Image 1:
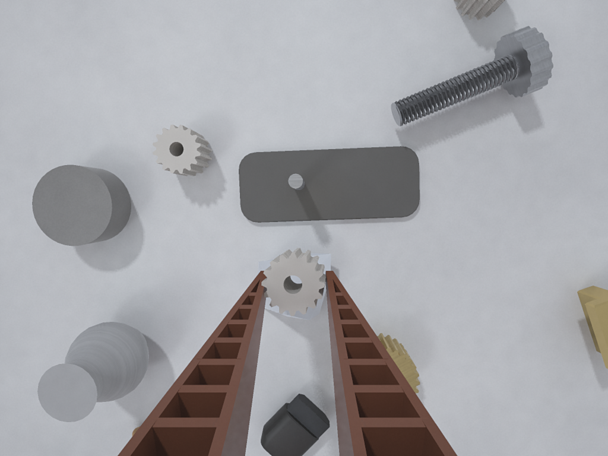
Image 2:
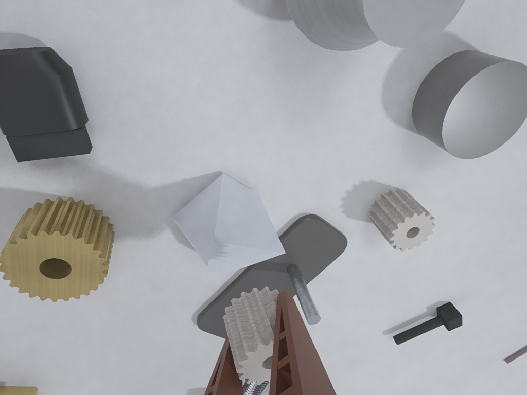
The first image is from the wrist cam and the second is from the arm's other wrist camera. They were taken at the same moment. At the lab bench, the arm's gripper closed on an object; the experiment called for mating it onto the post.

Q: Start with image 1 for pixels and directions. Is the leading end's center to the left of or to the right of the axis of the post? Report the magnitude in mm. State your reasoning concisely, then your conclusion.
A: Leading end at (298, 275), post at (295, 181)
Gap along the axis ≈ 9.2 mm
Pushed straight on, it lands at (299, 271)
Its miss has a component of 3.7 px right
Scale that way ≈ 2.34 px/mm
Offset = 3.7 / 2.34 = 1.6 mm
=> 1.6 mm right

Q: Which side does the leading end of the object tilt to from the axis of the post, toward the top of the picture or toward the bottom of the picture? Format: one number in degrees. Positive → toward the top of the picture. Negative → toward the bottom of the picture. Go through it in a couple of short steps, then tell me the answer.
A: Leading end at (298, 275)
20 mm back along its center line: (293, 284)
If it were straight, that would be at (296, 286)
The difference has a component of 1.8 px toward the top of the picture
At about 2.77 px/mm, that's 1.8 / 2.77 = 0.6 mm
Its tail end leans asin(0.6 / 20) = 2° that way, so its leading end points toward the bottom of the picture
=> -2

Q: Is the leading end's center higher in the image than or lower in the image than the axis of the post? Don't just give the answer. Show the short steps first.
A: Leading end at (298, 275), post at (295, 181)
Gap along the axis ≈ 9.2 mm
Pushed straight on, it lands at (299, 271)
Its miss has a component of 90.3 px toward the bottom of the picture
Scale that way ≈ 2.34 px/mm
Offset = 90.3 / 2.34 = 38.6 mm
=> lower
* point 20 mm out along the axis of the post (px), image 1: (292, 178)
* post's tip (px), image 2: (314, 320)
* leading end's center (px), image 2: (254, 309)
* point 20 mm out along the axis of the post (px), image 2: (331, 362)
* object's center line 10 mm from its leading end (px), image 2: (262, 333)
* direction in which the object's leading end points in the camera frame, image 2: [-0.29, -0.52, 0.80]
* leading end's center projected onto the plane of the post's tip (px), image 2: (249, 290)
